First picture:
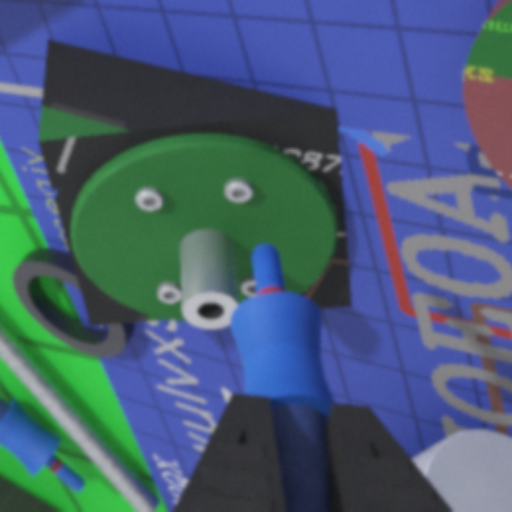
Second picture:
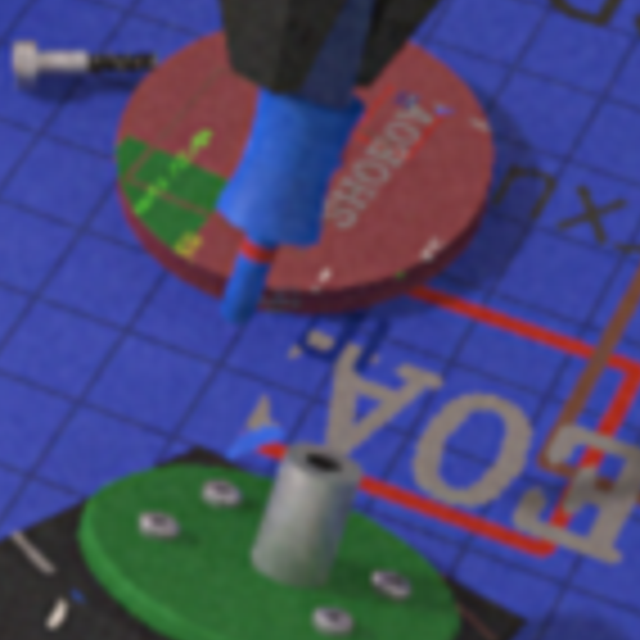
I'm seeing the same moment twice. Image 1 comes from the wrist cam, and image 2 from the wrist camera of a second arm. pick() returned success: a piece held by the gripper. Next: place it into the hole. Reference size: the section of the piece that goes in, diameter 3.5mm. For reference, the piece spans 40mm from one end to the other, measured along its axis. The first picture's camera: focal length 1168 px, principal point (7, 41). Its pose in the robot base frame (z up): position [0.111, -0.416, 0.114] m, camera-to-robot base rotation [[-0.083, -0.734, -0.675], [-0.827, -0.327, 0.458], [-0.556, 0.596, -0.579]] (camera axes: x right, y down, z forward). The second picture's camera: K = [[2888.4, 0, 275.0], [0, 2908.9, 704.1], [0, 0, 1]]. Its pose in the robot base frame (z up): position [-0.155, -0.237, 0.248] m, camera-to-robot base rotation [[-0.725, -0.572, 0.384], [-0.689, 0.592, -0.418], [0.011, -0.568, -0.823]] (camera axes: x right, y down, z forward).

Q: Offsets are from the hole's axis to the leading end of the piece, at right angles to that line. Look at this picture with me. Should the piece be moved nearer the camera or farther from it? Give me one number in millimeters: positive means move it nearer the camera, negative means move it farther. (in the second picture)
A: +15 mm

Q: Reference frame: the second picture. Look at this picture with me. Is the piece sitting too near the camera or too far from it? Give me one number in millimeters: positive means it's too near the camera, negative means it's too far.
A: -15 mm

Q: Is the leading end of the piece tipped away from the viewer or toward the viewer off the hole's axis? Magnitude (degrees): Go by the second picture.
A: Toward, 1°

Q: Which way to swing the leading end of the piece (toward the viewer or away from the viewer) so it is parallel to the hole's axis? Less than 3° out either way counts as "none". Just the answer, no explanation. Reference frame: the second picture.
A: none
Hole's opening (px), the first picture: (210, 311)
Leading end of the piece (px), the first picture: (264, 251)
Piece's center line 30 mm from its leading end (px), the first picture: (297, 461)
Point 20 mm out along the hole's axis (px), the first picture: (218, 433)
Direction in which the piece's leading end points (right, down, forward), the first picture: [0.05, -0.63, 0.77]
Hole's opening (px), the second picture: (324, 463)
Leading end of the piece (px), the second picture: (234, 319)
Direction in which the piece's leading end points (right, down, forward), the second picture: [-0.32, 0.83, 0.46]
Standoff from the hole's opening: 6 mm
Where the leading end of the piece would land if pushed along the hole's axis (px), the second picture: (219, 366)
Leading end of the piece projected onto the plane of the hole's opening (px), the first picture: (261, 219)
